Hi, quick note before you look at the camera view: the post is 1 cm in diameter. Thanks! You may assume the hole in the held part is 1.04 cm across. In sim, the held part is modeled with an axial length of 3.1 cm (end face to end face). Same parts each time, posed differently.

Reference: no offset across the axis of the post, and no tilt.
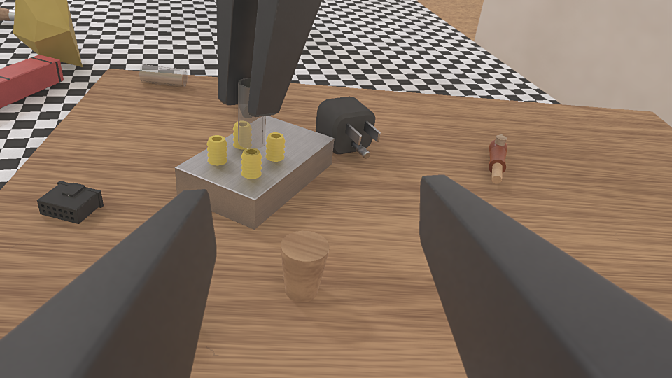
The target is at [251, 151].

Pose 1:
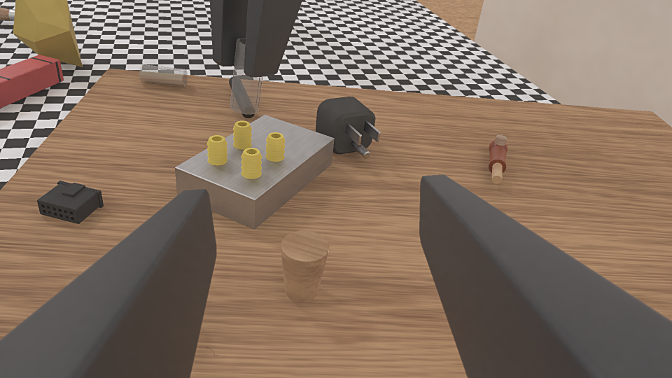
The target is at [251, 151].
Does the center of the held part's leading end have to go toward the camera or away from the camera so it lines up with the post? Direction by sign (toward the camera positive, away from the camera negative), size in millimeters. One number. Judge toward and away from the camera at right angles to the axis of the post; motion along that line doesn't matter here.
-3.7

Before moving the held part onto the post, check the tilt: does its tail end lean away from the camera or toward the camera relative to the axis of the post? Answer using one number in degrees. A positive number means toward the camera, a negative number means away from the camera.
-4

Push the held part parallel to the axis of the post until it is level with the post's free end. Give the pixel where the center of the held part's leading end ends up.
[243, 155]

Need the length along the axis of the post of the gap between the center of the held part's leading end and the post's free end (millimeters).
24.1

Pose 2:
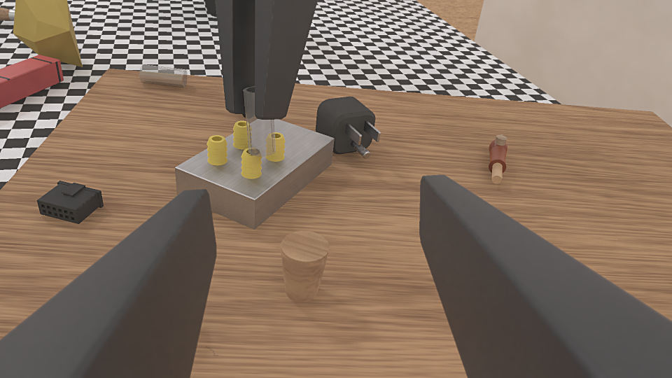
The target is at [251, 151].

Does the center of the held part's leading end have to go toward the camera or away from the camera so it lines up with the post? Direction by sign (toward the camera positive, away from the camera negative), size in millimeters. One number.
-2.2

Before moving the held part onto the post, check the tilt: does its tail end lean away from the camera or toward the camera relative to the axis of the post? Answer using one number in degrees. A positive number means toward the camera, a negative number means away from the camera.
-9

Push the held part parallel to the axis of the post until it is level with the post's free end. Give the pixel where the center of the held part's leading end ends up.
[262, 154]

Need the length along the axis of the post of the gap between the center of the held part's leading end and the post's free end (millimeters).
1.3

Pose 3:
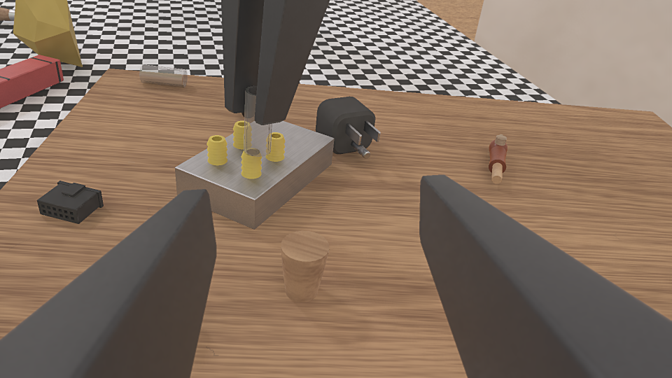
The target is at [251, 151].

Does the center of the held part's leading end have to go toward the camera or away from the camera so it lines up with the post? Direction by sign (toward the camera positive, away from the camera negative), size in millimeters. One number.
-1.9

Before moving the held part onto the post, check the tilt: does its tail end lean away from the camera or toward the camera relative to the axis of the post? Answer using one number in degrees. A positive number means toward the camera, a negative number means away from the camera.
-1

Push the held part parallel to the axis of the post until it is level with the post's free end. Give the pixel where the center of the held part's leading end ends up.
[257, 153]

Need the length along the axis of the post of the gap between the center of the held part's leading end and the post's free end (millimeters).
1.8

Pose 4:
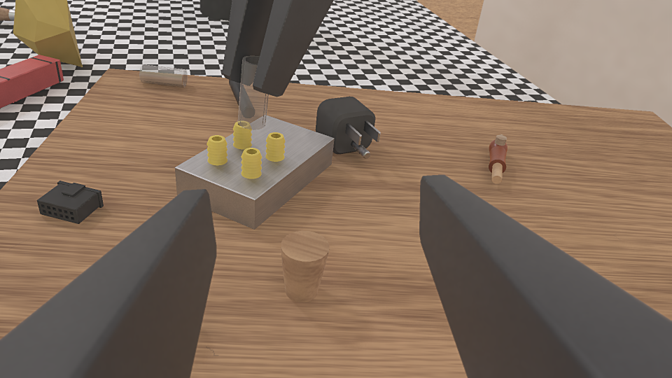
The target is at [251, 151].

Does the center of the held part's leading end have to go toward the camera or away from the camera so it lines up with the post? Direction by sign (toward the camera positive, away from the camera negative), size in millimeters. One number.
-1.6

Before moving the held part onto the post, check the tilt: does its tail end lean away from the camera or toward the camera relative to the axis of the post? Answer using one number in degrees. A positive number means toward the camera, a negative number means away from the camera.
-1

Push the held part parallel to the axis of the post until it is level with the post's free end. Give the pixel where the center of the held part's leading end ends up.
[251, 153]

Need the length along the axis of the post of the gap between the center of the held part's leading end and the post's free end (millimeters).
15.9

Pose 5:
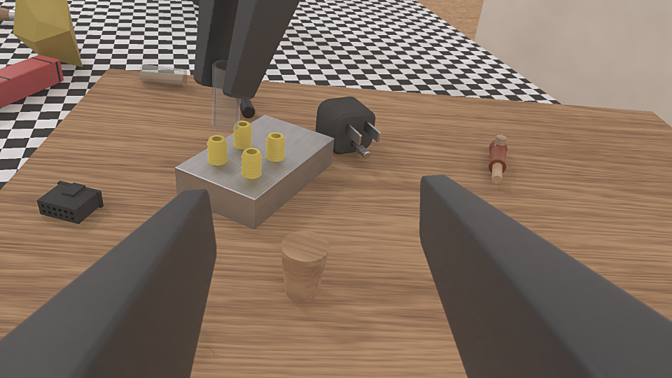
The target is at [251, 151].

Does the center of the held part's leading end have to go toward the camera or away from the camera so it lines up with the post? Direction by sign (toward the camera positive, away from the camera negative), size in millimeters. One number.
7.0

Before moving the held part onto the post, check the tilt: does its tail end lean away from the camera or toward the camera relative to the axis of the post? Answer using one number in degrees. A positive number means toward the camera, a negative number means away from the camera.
2

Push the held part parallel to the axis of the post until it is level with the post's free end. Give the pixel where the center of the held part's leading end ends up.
[225, 144]

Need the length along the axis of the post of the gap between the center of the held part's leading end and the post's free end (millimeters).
10.4
